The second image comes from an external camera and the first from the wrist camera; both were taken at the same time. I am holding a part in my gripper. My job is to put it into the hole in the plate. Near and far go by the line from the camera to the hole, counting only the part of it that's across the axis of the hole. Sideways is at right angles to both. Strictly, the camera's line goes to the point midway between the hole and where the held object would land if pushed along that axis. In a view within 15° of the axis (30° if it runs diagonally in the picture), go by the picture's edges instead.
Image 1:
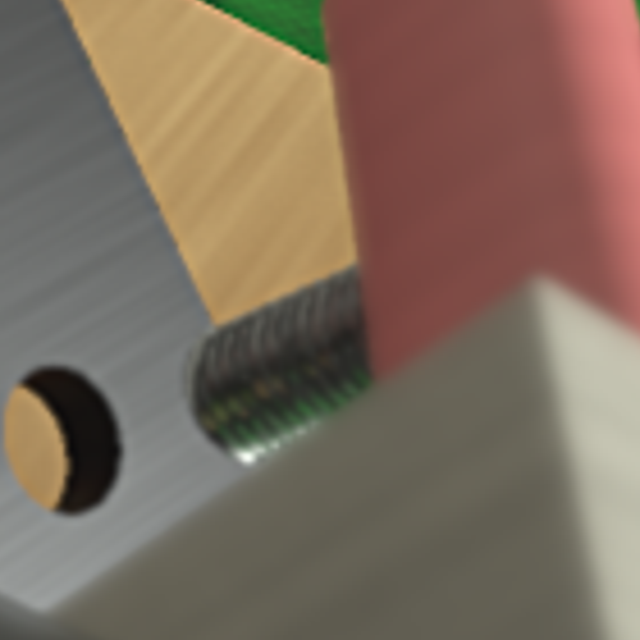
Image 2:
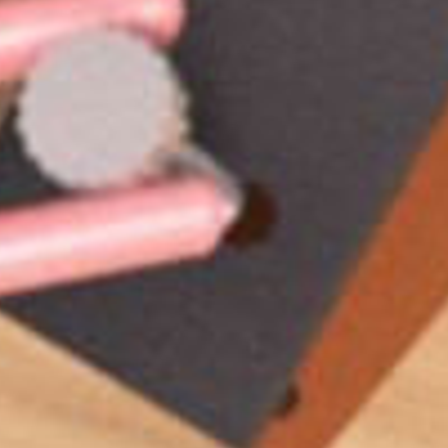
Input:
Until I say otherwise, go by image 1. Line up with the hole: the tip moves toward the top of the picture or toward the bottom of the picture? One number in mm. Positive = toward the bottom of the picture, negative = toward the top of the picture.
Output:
0
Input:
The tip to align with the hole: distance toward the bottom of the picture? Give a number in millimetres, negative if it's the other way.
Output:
0
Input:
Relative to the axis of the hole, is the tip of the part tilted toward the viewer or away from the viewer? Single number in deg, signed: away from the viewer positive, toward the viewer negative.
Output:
5
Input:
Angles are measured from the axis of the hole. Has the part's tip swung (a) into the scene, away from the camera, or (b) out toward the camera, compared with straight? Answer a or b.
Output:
a
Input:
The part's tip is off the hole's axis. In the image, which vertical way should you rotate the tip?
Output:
Up
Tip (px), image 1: (239, 393)
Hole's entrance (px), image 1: (63, 439)
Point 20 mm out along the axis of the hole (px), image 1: (384, 352)
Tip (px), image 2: (211, 200)
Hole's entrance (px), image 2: (243, 214)
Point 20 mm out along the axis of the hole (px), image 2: (185, 188)
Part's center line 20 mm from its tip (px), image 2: (147, 148)
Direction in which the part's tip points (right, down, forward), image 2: [0.34, 0.16, 0.92]
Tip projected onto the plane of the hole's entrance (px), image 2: (244, 215)
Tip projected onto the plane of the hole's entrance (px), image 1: (65, 440)
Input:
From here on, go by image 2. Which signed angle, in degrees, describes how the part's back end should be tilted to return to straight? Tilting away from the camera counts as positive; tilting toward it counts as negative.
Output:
-3°
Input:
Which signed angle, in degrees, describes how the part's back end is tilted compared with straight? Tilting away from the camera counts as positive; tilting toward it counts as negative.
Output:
+3°
